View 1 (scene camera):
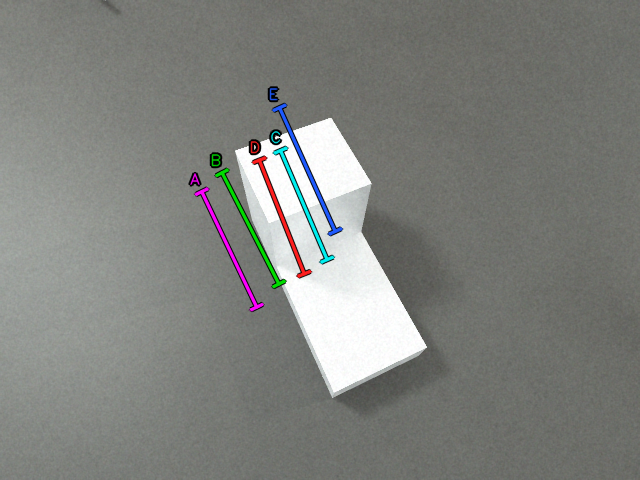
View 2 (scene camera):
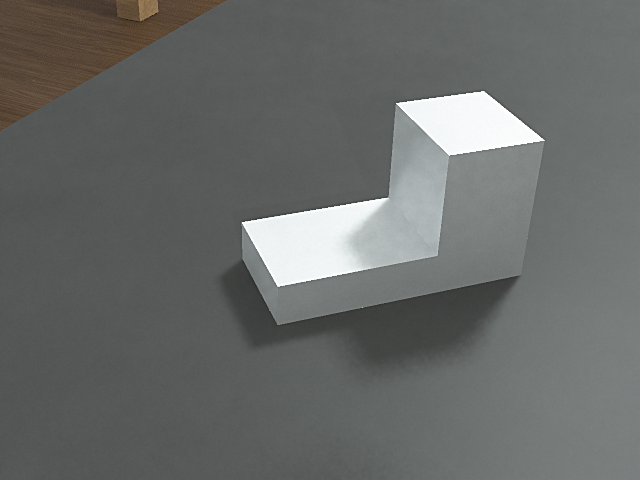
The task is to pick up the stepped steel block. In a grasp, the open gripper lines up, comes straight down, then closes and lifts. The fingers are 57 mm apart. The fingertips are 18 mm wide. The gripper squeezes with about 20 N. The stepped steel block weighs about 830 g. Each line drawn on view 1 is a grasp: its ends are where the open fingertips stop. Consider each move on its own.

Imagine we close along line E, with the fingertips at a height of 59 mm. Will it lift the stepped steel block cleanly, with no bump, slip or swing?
No.

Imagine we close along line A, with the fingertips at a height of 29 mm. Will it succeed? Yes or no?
No

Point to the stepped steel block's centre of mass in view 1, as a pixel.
(317, 238)
